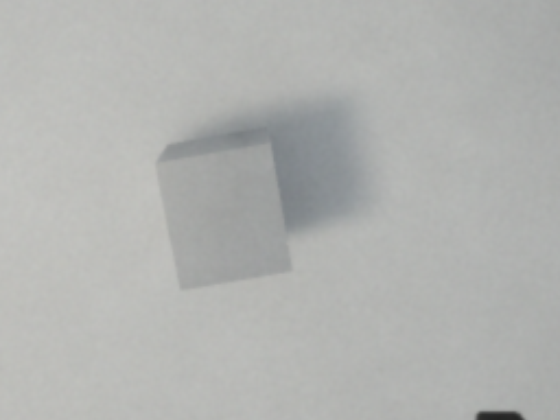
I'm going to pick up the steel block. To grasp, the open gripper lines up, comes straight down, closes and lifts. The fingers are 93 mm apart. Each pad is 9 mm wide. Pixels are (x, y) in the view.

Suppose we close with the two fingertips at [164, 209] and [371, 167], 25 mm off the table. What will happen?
It's held firmly, and lifts cleanly.
